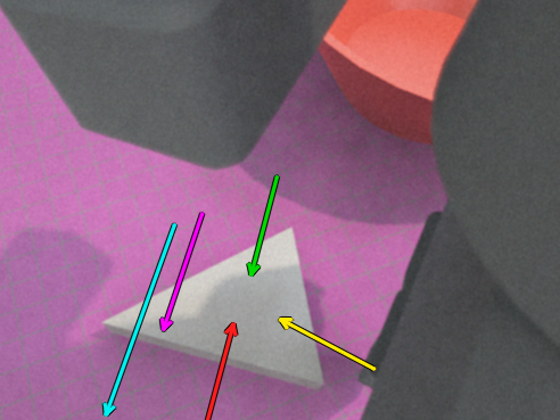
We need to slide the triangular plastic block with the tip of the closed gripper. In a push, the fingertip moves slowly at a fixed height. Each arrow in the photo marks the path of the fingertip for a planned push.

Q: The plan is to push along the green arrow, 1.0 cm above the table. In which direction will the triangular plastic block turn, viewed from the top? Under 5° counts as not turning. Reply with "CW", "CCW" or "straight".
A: CW
